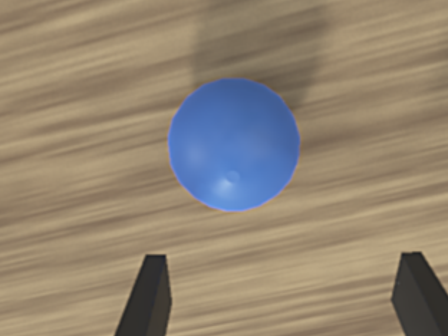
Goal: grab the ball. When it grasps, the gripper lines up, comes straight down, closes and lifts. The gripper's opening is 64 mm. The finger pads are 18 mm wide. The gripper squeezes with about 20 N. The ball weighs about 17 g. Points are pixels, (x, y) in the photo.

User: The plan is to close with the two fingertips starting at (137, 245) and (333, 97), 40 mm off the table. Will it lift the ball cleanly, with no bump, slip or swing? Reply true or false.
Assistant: false
